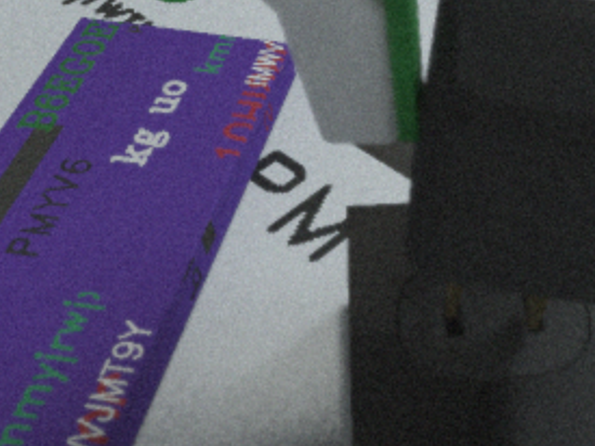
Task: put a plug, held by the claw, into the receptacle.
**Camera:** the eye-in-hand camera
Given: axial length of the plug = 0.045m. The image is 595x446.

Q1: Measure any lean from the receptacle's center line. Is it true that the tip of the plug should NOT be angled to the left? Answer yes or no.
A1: yes

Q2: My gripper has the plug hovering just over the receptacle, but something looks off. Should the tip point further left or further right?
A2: Further right.

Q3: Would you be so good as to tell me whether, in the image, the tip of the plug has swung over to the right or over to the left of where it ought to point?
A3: It has swung 9° over to the left.

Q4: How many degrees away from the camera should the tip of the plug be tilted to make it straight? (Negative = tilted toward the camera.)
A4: 2°

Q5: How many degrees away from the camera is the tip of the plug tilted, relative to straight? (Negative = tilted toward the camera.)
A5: -2°

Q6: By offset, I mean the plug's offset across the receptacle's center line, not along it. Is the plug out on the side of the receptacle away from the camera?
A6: No

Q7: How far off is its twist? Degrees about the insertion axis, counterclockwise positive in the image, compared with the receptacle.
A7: -7
